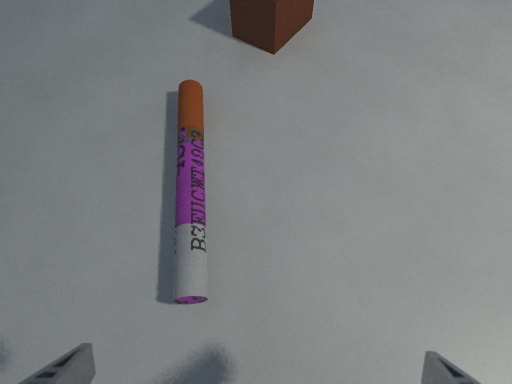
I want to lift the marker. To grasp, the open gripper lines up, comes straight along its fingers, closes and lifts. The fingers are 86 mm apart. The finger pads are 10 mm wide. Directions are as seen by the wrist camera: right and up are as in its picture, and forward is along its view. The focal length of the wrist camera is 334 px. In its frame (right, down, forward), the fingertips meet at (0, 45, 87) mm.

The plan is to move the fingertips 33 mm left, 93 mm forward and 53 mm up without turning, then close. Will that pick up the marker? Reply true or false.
false

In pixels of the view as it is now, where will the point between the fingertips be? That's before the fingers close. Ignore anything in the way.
(195, 176)

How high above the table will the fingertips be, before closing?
16 mm
